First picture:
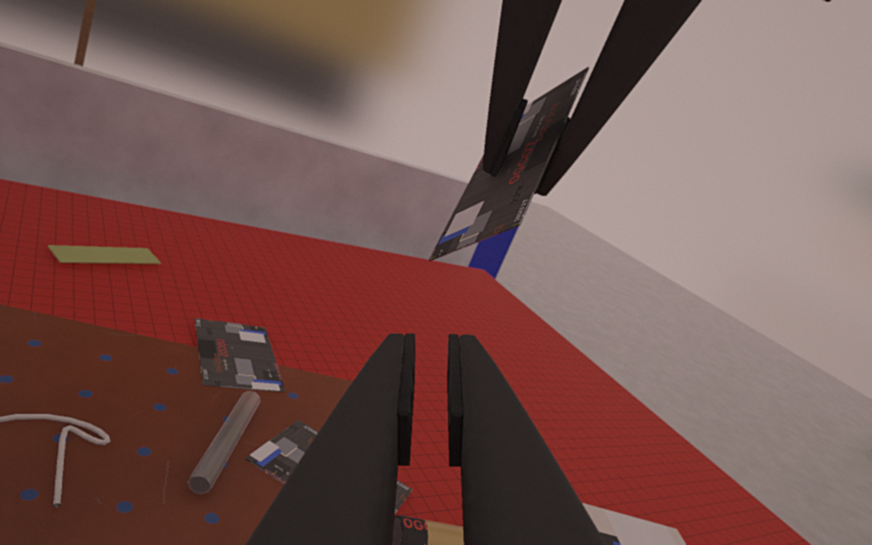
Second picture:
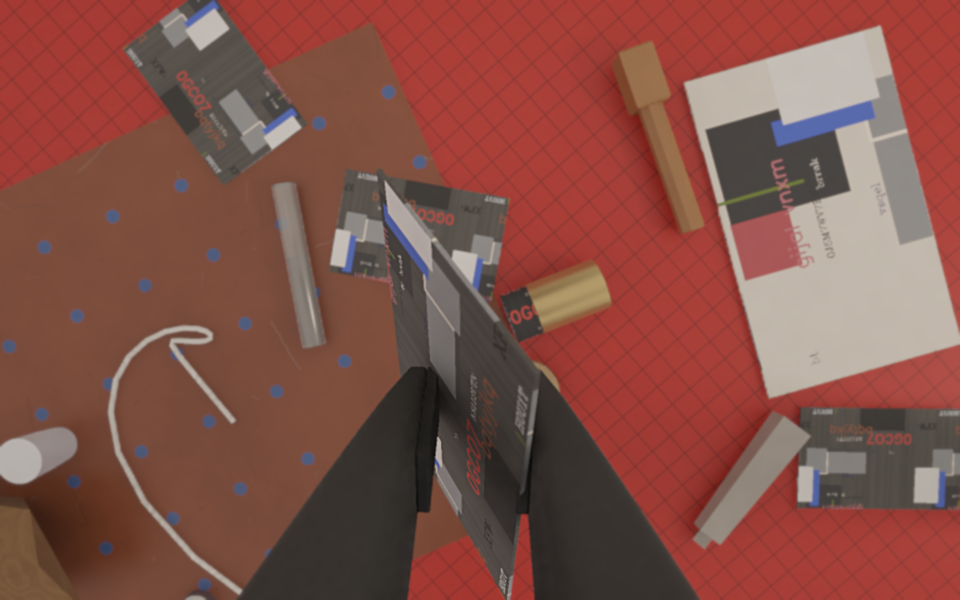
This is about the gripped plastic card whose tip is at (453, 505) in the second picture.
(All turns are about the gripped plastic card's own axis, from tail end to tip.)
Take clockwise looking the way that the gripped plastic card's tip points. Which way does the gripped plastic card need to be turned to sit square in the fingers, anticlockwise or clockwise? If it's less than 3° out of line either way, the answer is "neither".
Clockwise
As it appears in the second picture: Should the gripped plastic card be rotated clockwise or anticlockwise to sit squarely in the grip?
Clockwise
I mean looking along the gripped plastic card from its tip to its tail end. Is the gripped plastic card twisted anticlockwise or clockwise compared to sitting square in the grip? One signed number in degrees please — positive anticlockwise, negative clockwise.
-30
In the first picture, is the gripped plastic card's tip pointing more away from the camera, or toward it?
Toward
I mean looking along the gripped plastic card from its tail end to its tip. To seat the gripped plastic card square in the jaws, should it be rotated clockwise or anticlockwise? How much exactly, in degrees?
Clockwise, 30°
